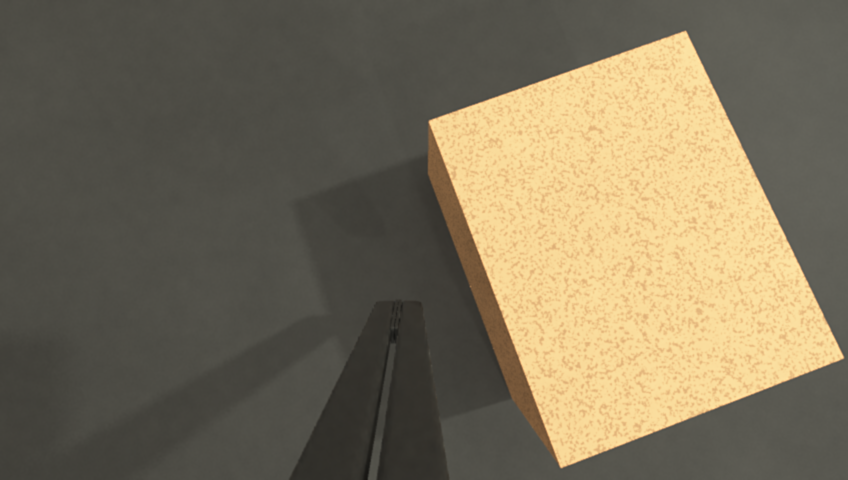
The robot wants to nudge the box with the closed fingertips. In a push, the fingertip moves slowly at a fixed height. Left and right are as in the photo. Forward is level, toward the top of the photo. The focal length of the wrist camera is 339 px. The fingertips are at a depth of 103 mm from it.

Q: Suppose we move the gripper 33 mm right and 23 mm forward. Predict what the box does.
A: It slides, and turns clockwise by about 10° (seen from above).

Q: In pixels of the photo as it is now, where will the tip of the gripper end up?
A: (505, 231)

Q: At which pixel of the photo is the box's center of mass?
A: (585, 243)

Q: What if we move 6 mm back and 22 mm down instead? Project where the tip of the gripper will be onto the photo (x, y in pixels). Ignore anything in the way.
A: (403, 316)

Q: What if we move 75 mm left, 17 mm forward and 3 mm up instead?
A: (150, 249)

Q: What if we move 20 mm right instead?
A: (465, 306)

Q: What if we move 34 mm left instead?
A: (287, 306)
